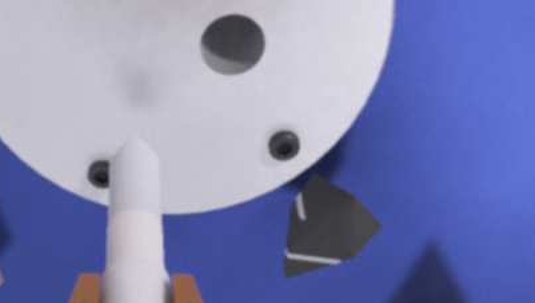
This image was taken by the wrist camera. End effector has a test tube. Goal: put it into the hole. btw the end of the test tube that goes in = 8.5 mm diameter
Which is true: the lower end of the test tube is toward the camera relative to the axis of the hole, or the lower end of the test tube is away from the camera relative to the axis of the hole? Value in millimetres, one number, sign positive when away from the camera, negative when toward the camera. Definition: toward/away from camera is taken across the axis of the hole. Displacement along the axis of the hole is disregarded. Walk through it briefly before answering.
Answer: Tip at [134, 141], hole at [232, 45]
Gap along the axis ≈ 7.1 mm
Pushed straight in, it lands at [136, 119]
Its miss has a component of 75.0 px away from the camera
Scale that way ≈ 5.14 px/mm
Offset = 75.0 / 5.14 = 14.6 mm
Final answer: 14.6
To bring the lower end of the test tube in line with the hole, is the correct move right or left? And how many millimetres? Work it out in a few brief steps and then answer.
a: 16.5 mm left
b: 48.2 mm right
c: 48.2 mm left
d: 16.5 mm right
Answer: Tip at [134, 141], hole at [232, 45]
Gap along the axis ≈ 7.1 mm
Pushed straight in, it lands at [136, 119]
Its miss has a component of 93.7 px left
Scale that way ≈ 5.67 px/mm
Offset = 93.7 / 5.67 = 16.5 mm
Final answer: d
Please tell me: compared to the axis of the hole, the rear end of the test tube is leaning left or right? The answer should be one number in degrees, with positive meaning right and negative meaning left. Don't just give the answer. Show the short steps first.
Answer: Tip at [134, 141]
30 mm back along its center line: [134, 250]
If it were straight, that would be at [123, 249]
The difference has a component of 11.5 px right
At about 6.55 px/mm, that's 11.5 / 6.55 = 1.8 mm
Its rear end leans asin(1.8 / 30) = 3° that way, so its tip points left
Final answer: 3
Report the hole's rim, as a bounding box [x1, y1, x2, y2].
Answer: [199, 14, 265, 75]
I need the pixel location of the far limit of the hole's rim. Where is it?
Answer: [230, 75]
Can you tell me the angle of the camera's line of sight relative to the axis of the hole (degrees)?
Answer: 27
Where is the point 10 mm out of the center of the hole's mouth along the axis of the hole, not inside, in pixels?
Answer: [234, 74]
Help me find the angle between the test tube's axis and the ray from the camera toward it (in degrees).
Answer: 33
